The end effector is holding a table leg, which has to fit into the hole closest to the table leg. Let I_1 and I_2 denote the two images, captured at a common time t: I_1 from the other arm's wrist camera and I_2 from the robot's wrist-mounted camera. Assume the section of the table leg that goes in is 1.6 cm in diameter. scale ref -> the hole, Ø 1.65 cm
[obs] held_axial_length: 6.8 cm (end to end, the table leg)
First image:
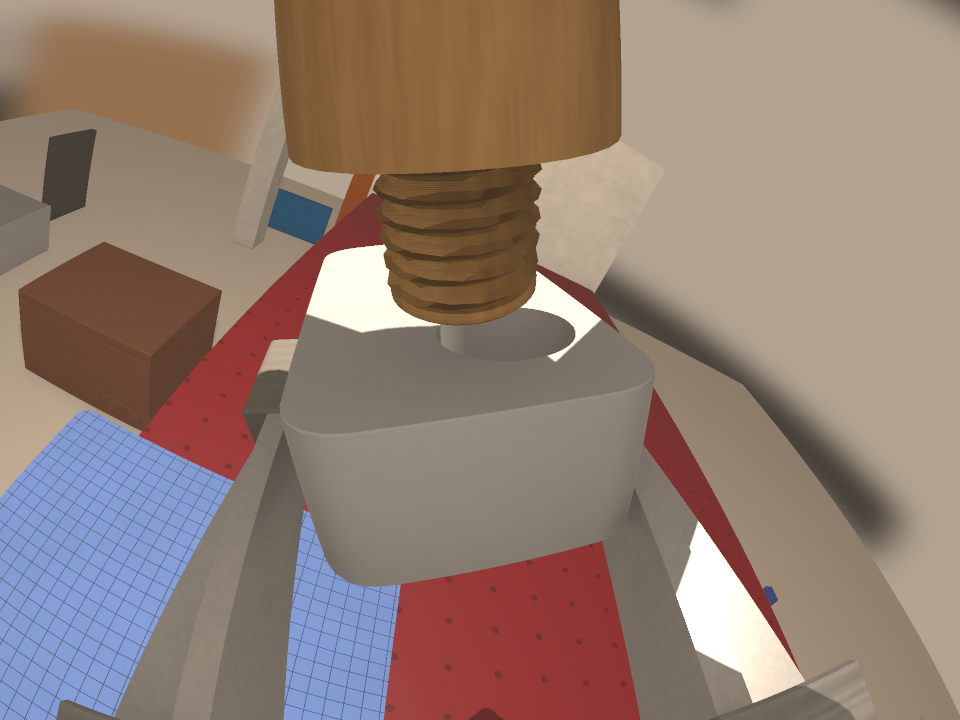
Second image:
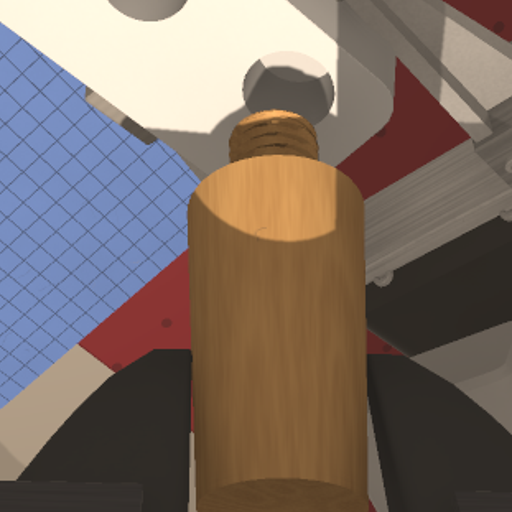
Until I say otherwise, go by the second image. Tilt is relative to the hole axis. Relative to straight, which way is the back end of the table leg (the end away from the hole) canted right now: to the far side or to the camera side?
Far side
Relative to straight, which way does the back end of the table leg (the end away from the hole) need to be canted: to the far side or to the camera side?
Camera side
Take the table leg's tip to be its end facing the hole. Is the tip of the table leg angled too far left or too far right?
Too far left
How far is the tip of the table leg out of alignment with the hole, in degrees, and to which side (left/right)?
10 degrees, left
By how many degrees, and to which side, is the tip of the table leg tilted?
10° to the left
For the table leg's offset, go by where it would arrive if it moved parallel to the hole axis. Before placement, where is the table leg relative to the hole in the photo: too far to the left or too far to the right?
It's too far to the left.
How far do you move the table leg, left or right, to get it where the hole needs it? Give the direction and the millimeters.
1 mm right
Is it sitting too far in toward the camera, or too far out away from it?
Too far out away from it
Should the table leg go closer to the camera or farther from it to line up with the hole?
Closer
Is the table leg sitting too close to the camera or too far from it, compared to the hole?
Too far
